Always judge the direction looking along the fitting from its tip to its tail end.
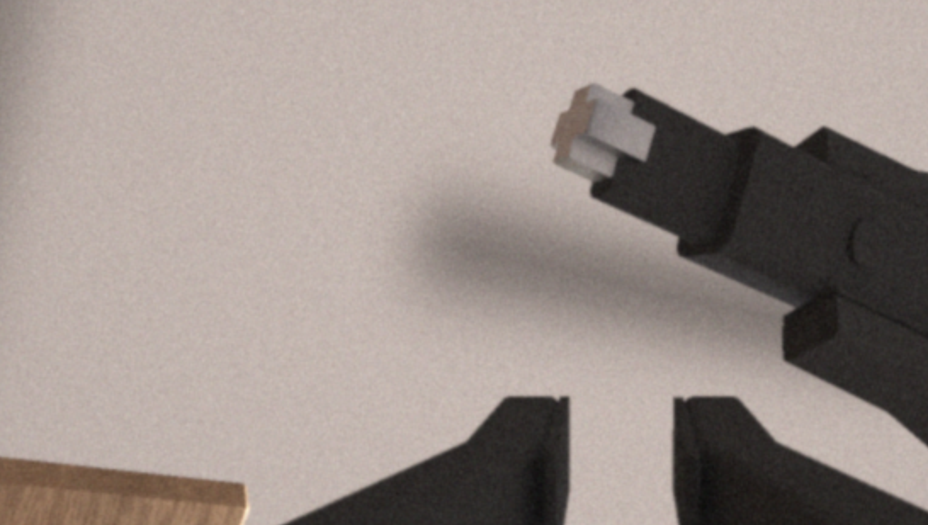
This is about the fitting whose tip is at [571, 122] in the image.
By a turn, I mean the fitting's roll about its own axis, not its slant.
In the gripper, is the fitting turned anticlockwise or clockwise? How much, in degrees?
Clockwise, 23 degrees
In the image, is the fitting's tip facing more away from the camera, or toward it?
Toward
